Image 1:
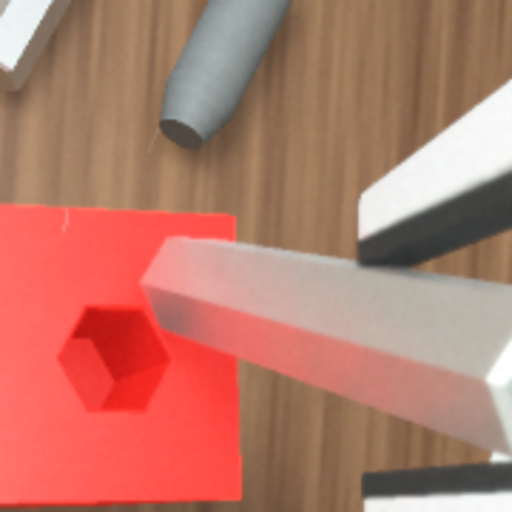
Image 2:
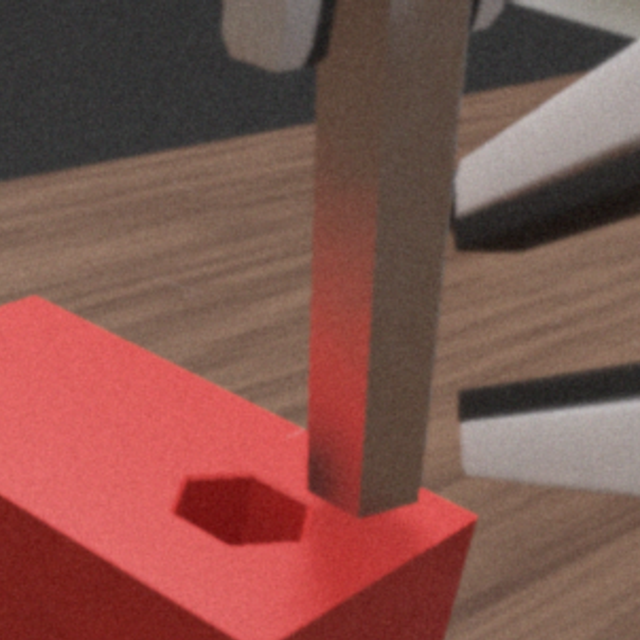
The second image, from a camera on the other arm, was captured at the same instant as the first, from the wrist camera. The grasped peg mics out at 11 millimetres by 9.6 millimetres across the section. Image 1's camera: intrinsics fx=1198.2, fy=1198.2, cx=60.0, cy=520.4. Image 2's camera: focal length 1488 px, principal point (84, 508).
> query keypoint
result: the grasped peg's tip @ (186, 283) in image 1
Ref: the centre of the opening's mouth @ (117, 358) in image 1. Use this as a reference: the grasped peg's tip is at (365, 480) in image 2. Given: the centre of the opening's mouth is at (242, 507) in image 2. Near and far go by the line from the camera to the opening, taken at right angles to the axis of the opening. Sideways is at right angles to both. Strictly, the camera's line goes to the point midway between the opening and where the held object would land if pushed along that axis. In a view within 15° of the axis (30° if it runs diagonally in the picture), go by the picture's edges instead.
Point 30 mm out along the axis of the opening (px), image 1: (223, 311)
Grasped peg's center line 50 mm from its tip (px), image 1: (452, 352)
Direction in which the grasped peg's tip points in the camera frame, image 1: [-0.27, -0.28, 0.92]
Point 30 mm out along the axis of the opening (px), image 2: (302, 175)
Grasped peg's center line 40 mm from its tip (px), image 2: (392, 53)
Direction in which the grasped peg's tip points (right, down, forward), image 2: [0.08, 0.71, 0.70]
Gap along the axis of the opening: 3.3 mm
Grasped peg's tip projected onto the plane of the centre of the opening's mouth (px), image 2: (357, 512)
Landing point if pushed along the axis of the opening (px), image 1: (175, 289)
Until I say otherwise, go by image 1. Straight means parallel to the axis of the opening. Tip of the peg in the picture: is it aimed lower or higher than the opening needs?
higher
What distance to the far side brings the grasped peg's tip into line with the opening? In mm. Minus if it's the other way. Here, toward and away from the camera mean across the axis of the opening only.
-9.6
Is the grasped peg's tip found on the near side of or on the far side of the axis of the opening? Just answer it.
Far side
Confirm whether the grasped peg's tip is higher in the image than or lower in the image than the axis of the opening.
Higher
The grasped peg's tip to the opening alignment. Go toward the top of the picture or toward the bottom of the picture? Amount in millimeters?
Down, 3.9 mm
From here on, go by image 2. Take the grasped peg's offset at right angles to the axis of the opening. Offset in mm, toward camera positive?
-3.1 mm
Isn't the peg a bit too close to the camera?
No
